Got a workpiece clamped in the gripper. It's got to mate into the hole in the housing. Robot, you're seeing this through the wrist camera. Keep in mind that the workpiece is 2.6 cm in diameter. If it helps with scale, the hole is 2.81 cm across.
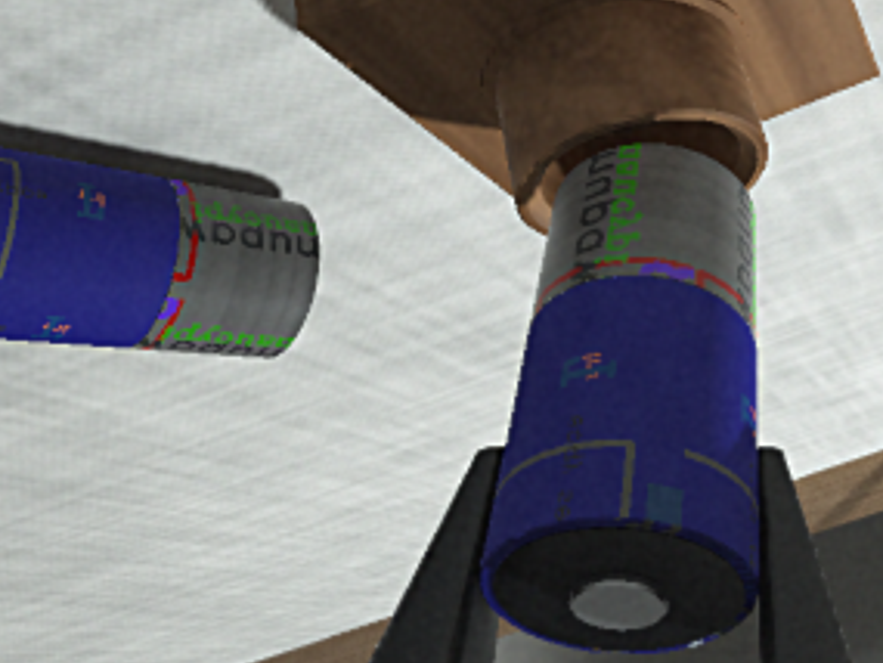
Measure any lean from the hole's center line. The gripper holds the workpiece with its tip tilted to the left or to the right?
The tip is tilted to the right.

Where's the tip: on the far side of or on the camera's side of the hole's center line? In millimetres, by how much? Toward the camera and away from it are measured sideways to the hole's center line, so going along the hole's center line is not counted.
6.0 mm to the camera's side

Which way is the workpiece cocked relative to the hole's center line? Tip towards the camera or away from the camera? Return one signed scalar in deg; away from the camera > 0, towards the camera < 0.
+21

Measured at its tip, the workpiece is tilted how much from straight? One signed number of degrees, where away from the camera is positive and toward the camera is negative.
+21°

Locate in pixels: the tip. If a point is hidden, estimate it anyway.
(654, 218)

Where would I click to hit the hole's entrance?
(645, 184)

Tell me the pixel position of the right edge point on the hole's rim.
(744, 160)

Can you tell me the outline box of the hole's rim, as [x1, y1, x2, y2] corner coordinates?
[543, 127, 743, 234]

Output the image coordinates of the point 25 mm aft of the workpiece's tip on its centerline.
(640, 376)

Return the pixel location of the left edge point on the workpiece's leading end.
(556, 227)

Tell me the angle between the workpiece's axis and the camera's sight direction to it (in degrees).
45

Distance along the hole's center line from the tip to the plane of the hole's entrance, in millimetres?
8.4 mm

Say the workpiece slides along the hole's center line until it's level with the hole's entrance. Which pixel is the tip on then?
(641, 163)
